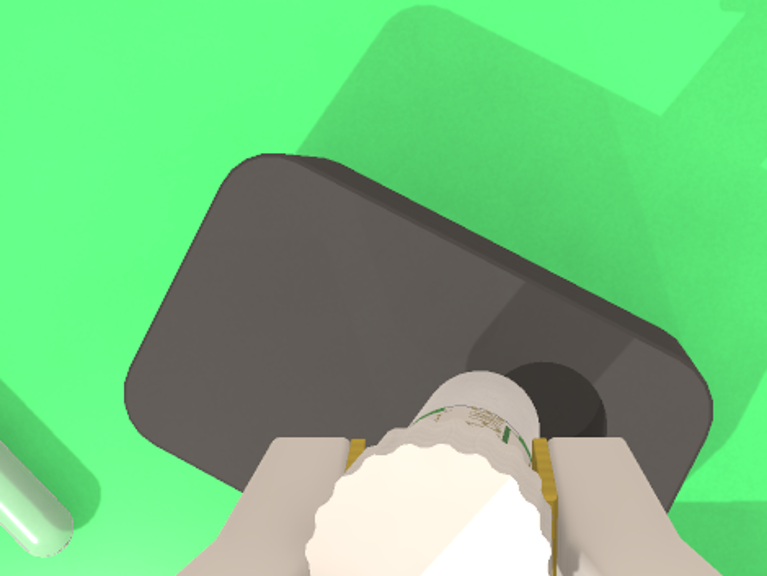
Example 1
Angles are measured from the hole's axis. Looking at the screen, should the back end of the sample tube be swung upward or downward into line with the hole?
downward
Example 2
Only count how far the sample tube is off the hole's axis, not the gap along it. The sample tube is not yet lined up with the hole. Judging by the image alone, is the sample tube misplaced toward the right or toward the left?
Toward the left
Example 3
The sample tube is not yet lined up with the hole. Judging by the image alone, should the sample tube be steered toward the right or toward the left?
Toward the right
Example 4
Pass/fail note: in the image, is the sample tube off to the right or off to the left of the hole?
Off to the left
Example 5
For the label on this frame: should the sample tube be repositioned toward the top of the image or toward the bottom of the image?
Bottom
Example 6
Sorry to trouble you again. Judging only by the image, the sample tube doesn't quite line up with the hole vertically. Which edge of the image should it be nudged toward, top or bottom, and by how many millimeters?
Bottom, 1 mm
